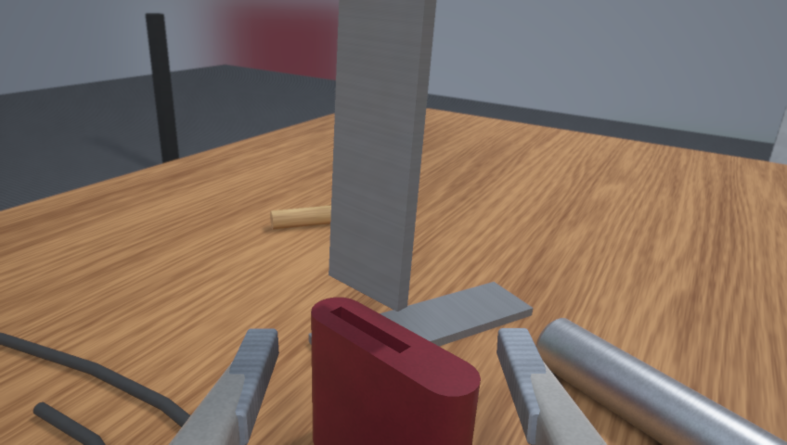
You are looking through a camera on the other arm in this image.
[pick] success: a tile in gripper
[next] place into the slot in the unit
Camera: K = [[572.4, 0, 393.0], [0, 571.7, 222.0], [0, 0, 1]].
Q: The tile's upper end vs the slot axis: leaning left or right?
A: Right

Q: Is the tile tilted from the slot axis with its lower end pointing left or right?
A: Left

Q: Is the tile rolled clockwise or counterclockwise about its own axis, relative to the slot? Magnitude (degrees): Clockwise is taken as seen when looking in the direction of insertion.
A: 0 deg

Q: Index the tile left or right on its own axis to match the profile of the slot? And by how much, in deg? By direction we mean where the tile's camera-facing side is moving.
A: 0 deg

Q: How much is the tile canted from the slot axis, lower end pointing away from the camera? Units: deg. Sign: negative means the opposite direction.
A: -2

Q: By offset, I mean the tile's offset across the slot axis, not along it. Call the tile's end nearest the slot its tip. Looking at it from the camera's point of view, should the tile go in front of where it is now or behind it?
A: front

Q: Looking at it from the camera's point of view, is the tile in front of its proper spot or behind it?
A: behind

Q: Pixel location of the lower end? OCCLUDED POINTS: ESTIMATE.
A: (366, 290)

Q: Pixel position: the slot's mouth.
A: (368, 328)

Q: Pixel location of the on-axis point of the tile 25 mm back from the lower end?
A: (371, 207)

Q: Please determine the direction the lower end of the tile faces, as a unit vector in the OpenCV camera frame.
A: [-0.07, 0.93, 0.36]

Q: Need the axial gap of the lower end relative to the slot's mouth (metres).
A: 0.009 m

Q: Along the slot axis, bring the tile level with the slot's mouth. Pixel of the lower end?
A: (365, 318)

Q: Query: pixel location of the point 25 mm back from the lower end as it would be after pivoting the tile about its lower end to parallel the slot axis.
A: (368, 208)

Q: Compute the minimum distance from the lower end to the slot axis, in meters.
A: 0.005 m
